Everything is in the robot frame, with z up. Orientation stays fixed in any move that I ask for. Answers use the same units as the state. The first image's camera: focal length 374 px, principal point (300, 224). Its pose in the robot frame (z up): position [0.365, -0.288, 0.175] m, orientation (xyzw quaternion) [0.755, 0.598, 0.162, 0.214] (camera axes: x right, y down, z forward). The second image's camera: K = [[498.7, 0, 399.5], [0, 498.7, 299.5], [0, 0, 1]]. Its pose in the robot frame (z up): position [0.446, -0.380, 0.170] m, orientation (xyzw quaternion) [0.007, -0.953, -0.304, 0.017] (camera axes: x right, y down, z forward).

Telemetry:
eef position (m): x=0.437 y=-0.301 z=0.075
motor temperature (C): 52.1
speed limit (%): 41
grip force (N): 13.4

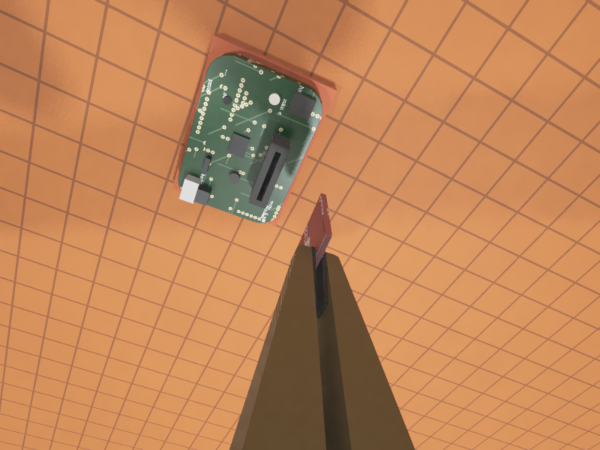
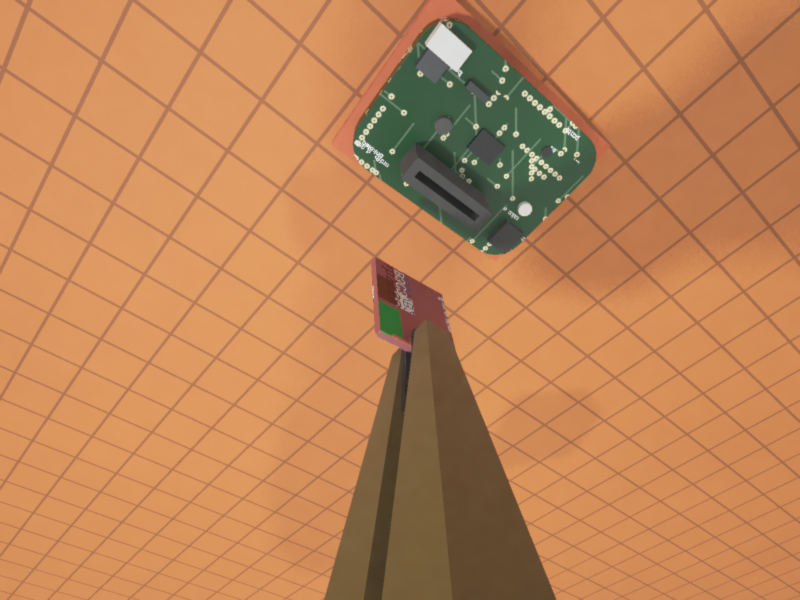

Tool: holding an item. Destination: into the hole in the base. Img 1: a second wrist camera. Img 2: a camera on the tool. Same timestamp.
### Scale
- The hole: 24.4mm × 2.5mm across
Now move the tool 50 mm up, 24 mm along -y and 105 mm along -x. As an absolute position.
x=0.332 y=-0.325 z=0.125
